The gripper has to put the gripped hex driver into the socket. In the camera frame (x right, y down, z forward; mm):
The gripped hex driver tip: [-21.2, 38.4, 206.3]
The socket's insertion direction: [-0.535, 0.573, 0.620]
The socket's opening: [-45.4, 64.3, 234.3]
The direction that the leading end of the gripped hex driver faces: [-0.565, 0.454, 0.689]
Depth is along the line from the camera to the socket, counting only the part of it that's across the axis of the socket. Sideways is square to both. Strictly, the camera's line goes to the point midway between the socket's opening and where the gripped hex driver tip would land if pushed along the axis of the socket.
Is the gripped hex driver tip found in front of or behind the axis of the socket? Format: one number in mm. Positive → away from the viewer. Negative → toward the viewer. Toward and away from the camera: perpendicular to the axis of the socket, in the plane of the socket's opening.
0.0
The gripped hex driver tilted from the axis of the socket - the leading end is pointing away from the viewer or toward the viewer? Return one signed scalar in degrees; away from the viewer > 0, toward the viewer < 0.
5
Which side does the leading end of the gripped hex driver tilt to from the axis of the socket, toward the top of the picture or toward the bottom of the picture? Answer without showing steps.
Up
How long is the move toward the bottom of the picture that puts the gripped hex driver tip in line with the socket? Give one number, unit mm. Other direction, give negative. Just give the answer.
0.0
